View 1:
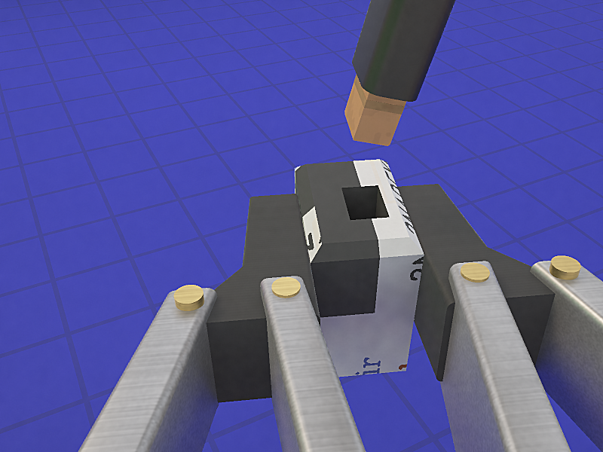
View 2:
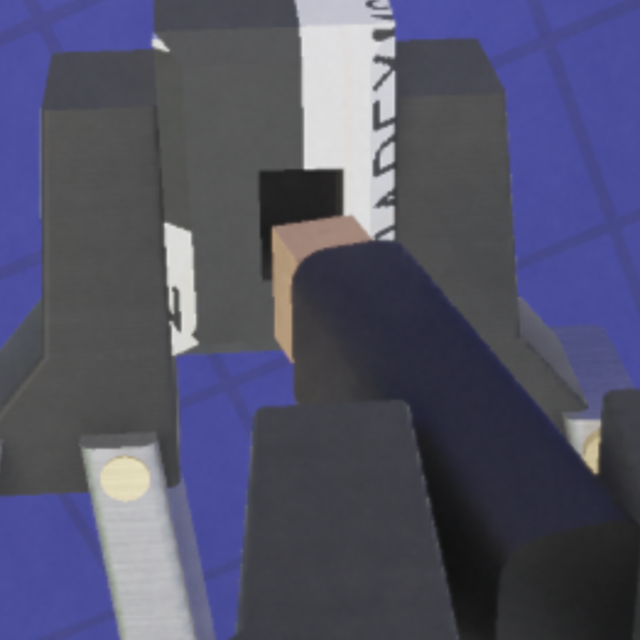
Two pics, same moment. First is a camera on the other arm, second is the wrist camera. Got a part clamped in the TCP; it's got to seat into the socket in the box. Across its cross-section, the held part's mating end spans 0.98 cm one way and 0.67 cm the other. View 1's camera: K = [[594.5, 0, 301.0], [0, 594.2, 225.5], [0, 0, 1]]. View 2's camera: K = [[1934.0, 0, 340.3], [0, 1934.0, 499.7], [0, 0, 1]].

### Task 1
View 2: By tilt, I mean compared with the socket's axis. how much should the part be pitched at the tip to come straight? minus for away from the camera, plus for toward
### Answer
-2°

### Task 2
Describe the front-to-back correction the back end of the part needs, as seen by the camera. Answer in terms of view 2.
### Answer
Leaning toward the camera

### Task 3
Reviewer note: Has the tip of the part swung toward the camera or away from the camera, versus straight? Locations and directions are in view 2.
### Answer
The tip has swung 2° toward the camera.

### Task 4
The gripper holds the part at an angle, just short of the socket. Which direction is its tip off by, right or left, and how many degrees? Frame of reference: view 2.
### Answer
Left, 14 degrees

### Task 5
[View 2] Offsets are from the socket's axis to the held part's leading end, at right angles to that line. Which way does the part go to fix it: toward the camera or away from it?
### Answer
Away from the camera, 2.4 mm.

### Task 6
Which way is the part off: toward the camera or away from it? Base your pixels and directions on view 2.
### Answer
Toward the camera, 2.4 mm.
